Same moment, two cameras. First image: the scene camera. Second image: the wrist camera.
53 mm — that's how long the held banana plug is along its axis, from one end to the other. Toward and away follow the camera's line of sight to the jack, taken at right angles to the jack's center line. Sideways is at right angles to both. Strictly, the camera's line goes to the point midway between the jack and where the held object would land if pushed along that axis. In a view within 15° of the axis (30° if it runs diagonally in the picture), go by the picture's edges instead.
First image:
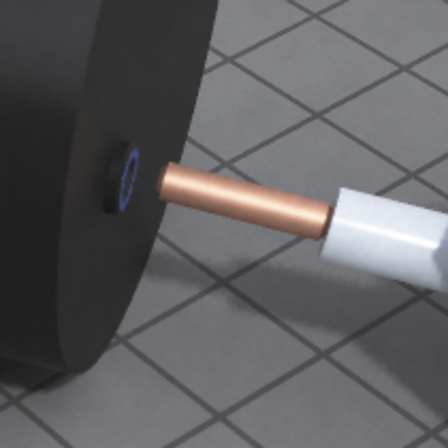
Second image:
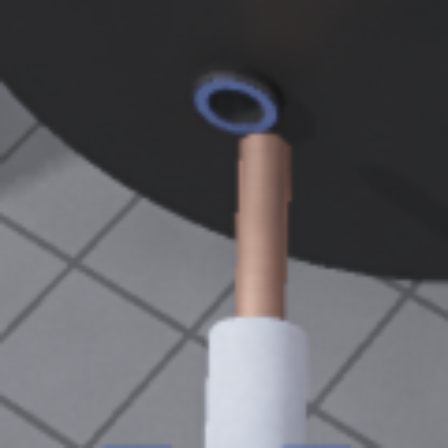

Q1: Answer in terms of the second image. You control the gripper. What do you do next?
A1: Swing the held banana plug's tail end 7° to the left and 5° nearer to the camera, pivoting on its tip. Move the held banana plug 2.8 mm to the left. Then push it straight in.
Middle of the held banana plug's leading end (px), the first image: (158, 179)
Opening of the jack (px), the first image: (128, 179)
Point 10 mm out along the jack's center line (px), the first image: (223, 199)
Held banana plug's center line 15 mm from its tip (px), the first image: (300, 215)
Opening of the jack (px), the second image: (236, 107)
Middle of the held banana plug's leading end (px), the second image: (265, 140)
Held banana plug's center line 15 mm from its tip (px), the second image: (260, 302)
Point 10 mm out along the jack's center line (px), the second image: (218, 204)
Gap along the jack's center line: 2.6 mm
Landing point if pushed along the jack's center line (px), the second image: (269, 116)
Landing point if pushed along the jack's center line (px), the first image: (134, 174)
